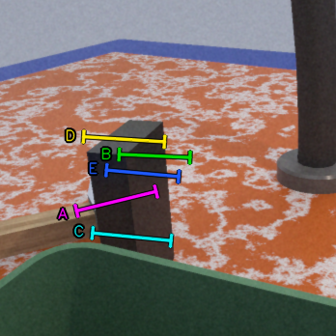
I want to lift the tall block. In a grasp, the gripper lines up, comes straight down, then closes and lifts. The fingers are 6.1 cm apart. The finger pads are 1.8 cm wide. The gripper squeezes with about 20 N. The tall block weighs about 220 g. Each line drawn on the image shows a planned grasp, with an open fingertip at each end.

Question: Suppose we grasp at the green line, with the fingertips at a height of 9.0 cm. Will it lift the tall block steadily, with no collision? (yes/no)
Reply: no
